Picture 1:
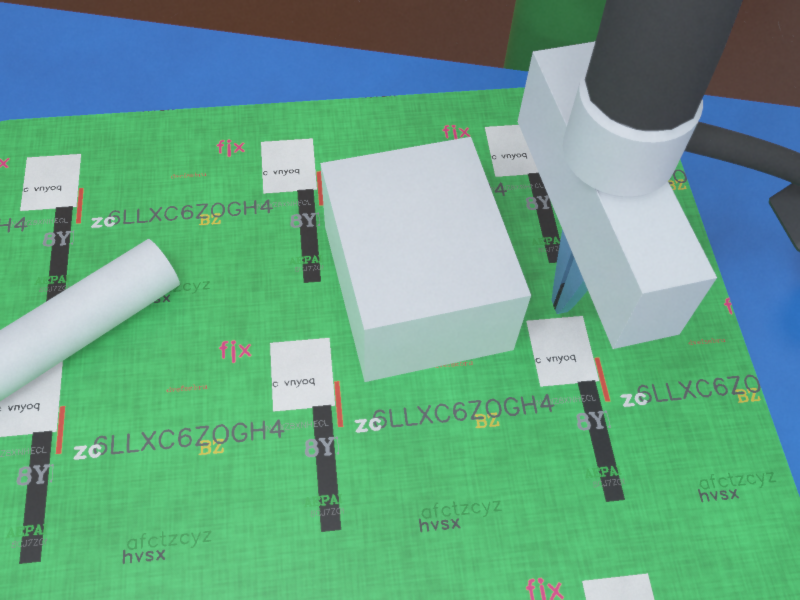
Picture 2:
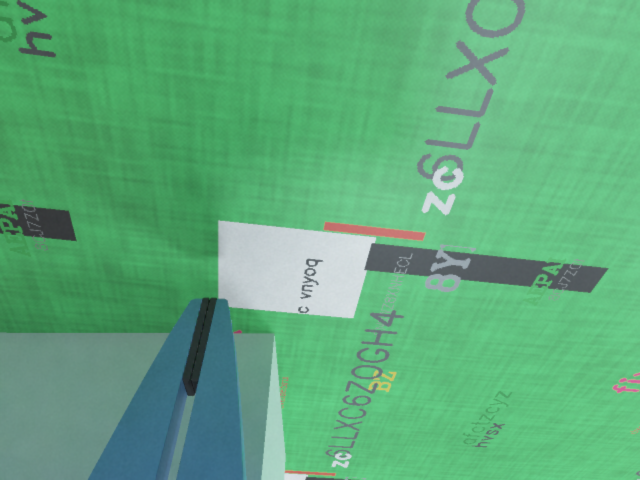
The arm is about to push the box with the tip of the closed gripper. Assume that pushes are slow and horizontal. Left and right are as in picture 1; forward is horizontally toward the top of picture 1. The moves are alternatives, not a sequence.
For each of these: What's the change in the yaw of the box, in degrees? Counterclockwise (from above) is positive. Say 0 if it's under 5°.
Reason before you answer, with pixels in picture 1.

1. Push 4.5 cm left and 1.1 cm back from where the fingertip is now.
Center of mass: (418, 257)
Path: (559, 307) to (485, 322)
Looking along the push, its line passes 4.2 cm left of the center of mass.
Pushing on the left turns it clockwise.
Answer: -9

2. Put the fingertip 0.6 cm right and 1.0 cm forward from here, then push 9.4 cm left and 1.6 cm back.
Center of mass: (418, 257)
Path: (566, 292) to (411, 313)
Looking along the push, its line passes 2.7 cm left of the center of mass.
Pushing on the left turns it clockwise.
Answer: -21

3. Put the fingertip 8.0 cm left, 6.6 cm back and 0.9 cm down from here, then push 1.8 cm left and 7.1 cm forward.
Center of mass: (418, 257)
Path: (426, 413) to (394, 304)
Looking along the push, its line passes 1.7 cm left of the center of mass.
Pushing on the left turns it clockwise.
Answer: -15
